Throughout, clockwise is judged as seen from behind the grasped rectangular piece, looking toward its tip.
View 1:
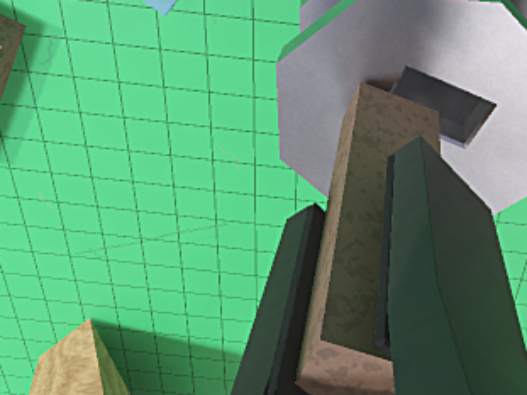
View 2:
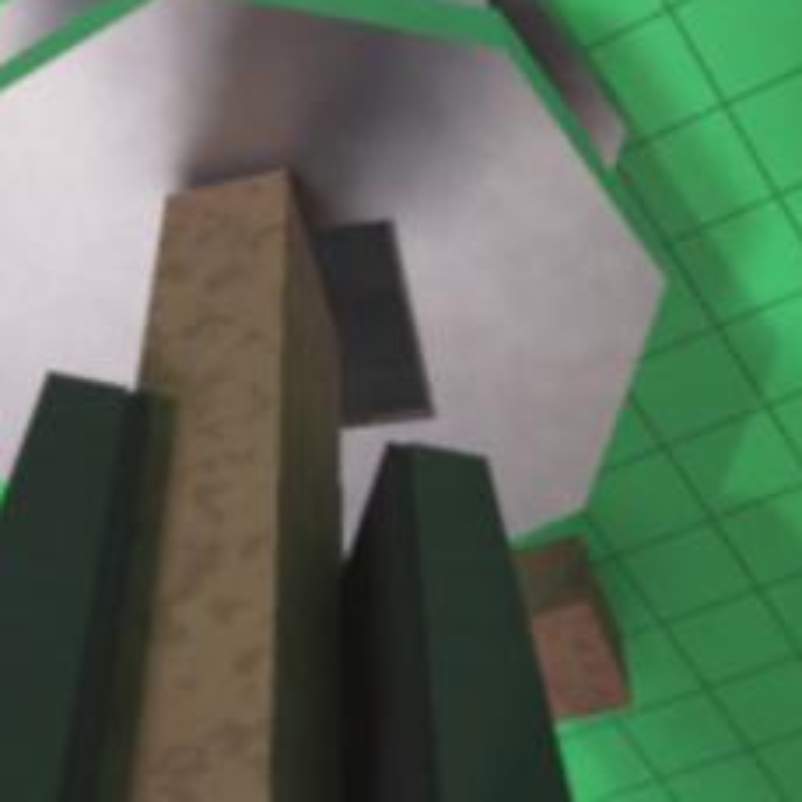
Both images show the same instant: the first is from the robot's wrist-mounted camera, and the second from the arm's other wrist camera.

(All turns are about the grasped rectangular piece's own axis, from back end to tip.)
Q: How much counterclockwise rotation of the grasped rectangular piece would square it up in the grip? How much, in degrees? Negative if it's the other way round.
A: -28

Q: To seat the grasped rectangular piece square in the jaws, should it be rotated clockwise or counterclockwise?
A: Clockwise
